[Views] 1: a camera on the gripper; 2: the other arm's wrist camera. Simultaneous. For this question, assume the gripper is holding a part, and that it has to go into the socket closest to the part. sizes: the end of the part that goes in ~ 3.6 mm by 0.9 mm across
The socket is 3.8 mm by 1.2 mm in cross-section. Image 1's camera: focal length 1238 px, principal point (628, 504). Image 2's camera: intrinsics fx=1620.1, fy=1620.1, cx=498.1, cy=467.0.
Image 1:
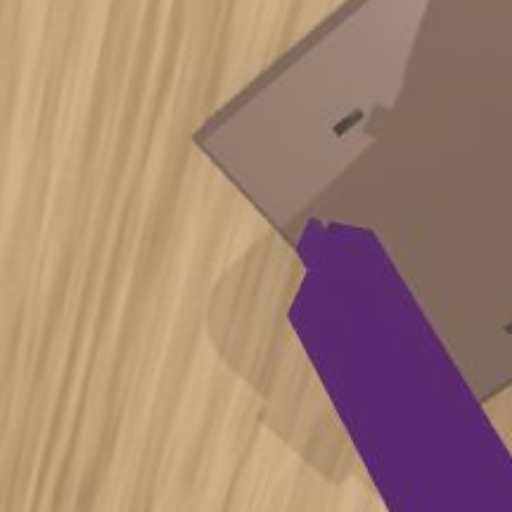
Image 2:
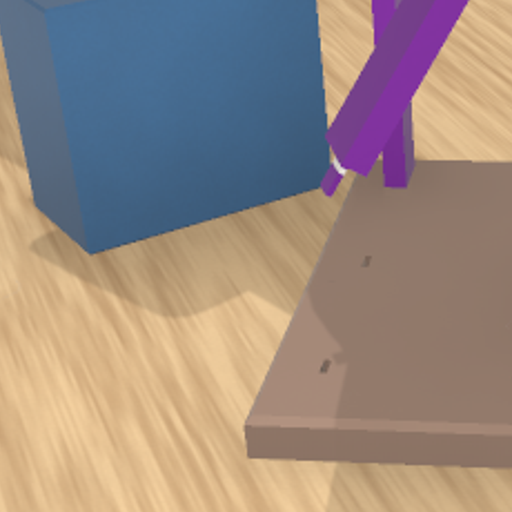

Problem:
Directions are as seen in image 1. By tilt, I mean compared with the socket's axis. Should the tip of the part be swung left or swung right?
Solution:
It should be swung right.
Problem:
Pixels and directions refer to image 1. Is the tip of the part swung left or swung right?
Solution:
It's swung left.
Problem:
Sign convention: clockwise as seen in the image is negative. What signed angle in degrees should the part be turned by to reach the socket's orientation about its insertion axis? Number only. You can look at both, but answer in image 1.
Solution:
-25
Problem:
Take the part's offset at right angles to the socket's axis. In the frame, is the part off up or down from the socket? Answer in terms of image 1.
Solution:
down
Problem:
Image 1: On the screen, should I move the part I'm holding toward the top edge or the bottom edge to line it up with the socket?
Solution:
top
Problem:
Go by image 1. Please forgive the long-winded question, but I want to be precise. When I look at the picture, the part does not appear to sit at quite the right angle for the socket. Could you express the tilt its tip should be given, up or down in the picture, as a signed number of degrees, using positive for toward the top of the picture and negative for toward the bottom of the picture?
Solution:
-18°
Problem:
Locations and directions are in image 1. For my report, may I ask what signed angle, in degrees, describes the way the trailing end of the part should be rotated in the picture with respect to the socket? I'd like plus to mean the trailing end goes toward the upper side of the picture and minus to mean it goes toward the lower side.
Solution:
+18°
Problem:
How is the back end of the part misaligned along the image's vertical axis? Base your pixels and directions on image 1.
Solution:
Tilted down
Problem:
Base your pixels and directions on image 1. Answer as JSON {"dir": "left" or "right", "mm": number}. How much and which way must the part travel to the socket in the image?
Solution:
{"dir": "left", "mm": 1}
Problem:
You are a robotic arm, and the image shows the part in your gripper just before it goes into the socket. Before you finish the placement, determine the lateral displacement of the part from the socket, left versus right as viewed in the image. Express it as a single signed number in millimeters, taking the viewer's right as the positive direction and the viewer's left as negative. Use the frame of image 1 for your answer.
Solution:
+1 mm
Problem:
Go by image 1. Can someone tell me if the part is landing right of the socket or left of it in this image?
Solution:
It's landing right of it.
